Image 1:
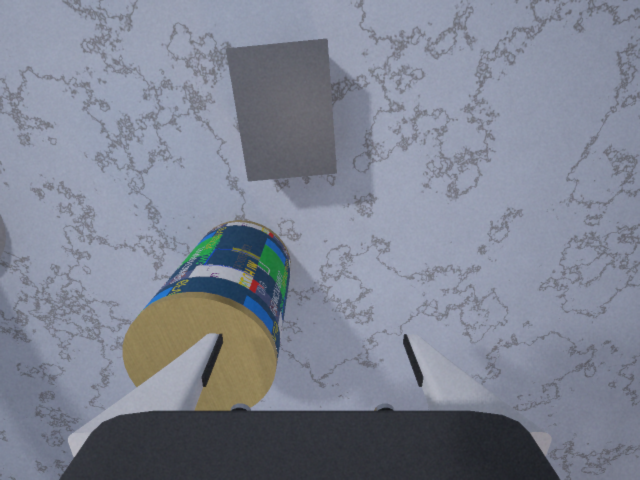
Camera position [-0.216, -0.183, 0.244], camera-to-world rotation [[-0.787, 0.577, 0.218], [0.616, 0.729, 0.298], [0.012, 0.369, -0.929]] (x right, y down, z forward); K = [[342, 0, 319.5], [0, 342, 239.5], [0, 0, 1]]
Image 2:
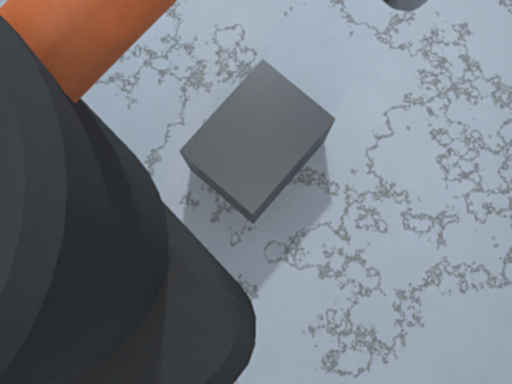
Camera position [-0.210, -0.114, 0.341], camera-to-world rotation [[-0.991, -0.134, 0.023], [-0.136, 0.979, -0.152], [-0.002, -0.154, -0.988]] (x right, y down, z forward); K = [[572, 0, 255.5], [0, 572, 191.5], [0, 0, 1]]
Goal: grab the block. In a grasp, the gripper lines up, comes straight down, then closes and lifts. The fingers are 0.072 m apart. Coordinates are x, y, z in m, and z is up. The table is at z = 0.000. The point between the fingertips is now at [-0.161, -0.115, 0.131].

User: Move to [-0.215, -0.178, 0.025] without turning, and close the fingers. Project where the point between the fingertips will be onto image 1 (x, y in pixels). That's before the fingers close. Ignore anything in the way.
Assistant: [319, 111]

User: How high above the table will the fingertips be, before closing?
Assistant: 0.025 m

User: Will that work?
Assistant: No
